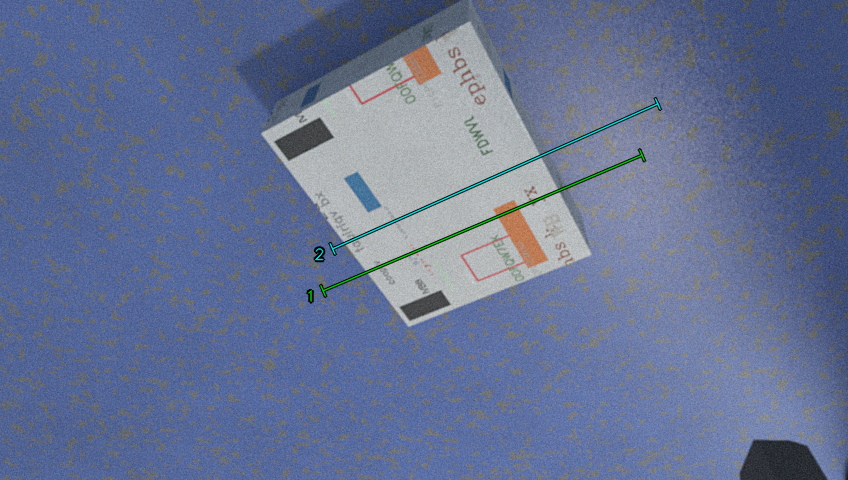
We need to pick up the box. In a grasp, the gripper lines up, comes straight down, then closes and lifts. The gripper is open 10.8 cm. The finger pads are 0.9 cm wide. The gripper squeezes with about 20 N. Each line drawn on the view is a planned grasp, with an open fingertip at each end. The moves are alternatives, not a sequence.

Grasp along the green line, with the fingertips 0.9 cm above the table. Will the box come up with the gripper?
Yes.

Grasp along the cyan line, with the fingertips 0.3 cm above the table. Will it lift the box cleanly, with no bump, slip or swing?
Yes
